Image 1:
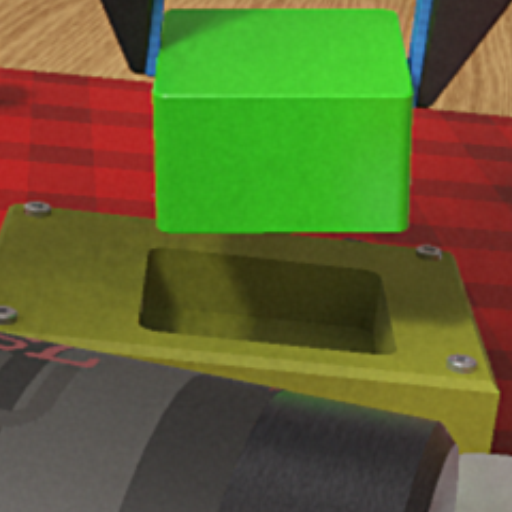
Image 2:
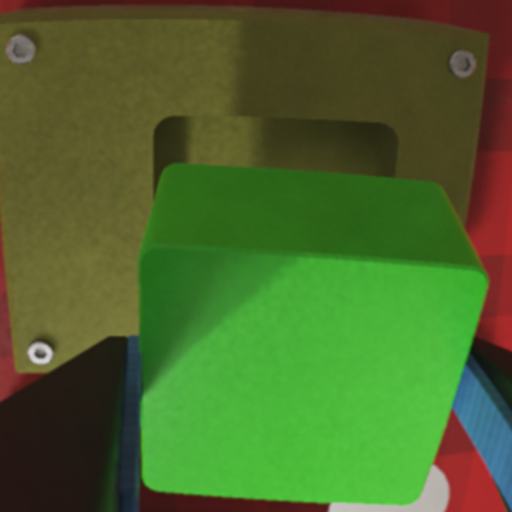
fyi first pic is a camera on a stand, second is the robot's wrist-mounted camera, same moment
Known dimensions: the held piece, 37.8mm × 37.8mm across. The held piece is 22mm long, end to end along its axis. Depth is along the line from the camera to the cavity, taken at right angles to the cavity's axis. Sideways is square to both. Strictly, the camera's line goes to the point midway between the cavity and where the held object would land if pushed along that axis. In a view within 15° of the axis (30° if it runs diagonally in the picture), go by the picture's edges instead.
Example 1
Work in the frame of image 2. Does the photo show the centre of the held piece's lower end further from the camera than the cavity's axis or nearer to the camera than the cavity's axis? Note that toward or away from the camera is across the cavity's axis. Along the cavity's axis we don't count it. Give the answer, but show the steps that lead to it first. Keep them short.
Image 2: leading end at [293, 292], cavity at [273, 235]
Image 1: leading end at [281, 181], cavity at [266, 298]
Let g be the gap along the axis, d the offset away from image 2's camera, and s the offset to the right in image 2
s ≈ -0.5 mm
In image 2 it looks 8.6 mm out along the axis: 0.38 g + 0.93 d + 0.01 s = 8.6
In image 1 it looks 18.7 mm out along the axis: 0.94 g - 0.3 d + 0.16 s = 18.7
Solving: g = 20.3 mm, d = 1.0 mm
Final answer: Further
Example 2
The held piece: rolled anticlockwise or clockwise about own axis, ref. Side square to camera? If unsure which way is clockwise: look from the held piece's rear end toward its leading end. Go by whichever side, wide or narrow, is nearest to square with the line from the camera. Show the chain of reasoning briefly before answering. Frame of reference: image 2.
Across its leading end, its midline runs from [161, 284] to [422, 302]
Square to the camera, that would run from [163, 302] to [424, 284]
So it's rolled about 9° clockwise
Final answer: Clockwise
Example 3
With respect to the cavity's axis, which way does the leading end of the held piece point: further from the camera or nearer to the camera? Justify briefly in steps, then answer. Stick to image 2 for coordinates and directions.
Leading end at [293, 292]
20 mm back along its center line: [299, 383]
If it were straight, that would be at [322, 364]
The difference has a component of 10.5 px further from the camera
At about 7.03 px/mm, that's 10.5 / 7.03 = 1.5 mm
Its rear end leans asin(1.5 / 20) = 4° that way, so its leading end points nearer to the camera
Final answer: Nearer
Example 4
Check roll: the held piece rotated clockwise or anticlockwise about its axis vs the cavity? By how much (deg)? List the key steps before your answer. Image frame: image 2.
Across its leading end, its midline runs from [161, 284] to [422, 302]
Matched to the cavity, that would run from [161, 284] to [422, 302]
So it's rolled about 0°
Final answer: 0°
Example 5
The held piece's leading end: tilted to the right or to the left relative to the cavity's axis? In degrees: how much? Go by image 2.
Right, 10°
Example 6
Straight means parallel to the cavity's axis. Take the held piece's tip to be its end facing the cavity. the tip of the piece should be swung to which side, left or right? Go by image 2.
left
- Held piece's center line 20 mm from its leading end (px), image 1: [282, 63]
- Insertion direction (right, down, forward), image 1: [-0.14, 0.94, 0.31]
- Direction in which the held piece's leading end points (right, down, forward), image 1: [-0.02, 0.89, 0.45]
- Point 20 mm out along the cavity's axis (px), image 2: [294, 284]
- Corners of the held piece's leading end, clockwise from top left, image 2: [160, 161], [447, 182], [397, 401], [161, 385]
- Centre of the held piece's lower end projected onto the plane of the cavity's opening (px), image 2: [272, 242]
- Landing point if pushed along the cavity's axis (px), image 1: [266, 300]
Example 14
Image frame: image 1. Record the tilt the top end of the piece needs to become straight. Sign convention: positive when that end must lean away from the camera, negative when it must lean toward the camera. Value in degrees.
9°
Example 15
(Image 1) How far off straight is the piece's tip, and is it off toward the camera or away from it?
9°, away from the camera
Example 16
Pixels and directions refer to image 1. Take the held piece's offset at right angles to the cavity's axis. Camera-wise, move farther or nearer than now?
Farther
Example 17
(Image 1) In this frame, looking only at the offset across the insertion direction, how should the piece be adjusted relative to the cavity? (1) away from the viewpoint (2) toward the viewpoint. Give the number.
1
